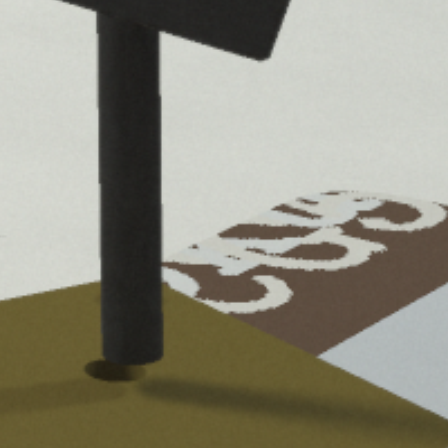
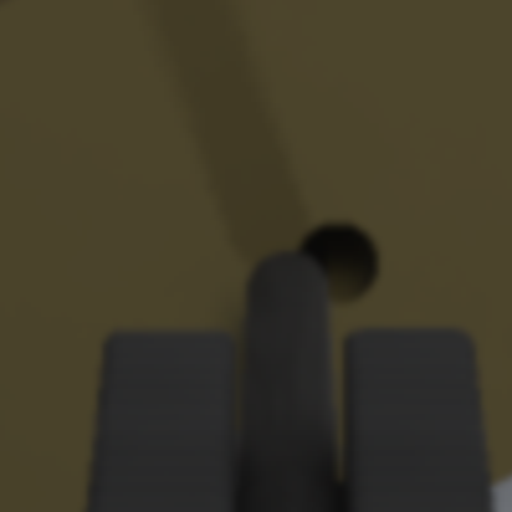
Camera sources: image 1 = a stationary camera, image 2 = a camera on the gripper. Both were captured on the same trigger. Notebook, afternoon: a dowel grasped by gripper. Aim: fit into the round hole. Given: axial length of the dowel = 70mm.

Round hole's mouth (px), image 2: [337, 263]
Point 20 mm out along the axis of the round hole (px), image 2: [345, 378]
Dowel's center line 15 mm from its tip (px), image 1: [130, 189]
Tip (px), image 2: [287, 292]
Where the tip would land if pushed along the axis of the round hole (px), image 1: [131, 384]
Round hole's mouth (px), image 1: [115, 370]
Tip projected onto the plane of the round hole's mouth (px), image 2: [286, 277]
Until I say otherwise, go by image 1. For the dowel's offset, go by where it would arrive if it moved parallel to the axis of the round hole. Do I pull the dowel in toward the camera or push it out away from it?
Push it out away from the camera, 3.1 mm.
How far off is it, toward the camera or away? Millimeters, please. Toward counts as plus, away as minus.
+3.1 mm
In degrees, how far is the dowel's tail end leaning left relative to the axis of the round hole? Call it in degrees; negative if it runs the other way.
2.3
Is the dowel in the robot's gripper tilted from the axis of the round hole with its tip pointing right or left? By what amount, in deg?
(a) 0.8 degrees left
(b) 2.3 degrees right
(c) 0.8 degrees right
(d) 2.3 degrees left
b
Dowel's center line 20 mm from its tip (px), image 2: [288, 400]
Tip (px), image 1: [132, 354]
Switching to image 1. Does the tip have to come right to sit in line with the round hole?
No
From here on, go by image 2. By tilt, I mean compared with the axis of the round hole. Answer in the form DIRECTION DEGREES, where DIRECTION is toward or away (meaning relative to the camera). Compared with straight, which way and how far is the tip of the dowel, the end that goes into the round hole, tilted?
away 2.3
